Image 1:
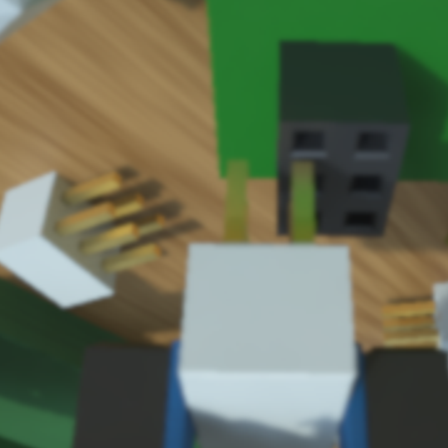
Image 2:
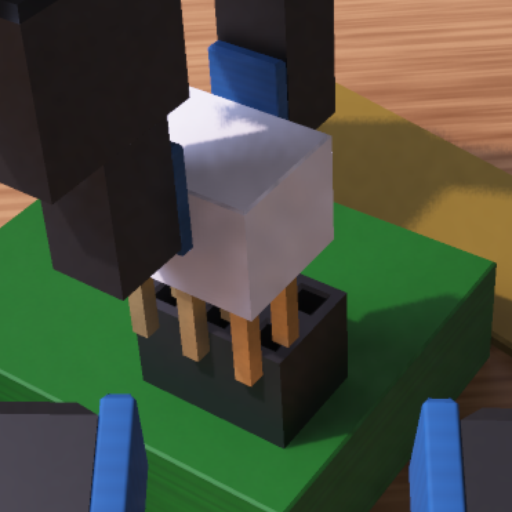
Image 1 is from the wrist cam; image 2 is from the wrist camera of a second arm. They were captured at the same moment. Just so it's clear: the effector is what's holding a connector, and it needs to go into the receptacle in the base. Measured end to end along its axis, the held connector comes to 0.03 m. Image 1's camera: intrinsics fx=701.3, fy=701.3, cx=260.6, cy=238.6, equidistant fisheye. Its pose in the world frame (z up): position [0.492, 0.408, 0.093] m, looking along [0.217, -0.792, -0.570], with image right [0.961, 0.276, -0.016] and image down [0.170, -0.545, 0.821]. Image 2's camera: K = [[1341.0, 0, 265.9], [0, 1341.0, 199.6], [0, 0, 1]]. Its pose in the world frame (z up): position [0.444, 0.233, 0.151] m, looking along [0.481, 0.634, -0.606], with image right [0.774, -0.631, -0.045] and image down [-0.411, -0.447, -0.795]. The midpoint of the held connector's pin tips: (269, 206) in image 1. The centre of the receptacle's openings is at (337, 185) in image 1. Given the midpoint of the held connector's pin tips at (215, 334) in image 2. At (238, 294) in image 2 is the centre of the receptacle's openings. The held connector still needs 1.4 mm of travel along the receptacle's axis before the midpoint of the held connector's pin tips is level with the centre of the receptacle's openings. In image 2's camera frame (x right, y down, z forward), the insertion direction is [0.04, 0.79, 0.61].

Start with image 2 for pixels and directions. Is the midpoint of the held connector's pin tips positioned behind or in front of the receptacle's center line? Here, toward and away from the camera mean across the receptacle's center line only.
in front

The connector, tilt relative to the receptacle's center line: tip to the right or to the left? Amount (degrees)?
0 deg
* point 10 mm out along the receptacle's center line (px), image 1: (340, 248)
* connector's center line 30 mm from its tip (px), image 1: (266, 420)
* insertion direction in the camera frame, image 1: [0.02, -0.82, 0.57]
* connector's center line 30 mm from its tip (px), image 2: (197, 138)
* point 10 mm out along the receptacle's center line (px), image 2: (234, 235)
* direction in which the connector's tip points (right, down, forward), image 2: [0.04, 0.79, 0.61]
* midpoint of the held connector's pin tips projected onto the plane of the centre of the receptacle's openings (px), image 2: (216, 342)
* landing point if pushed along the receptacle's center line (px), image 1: (269, 198)
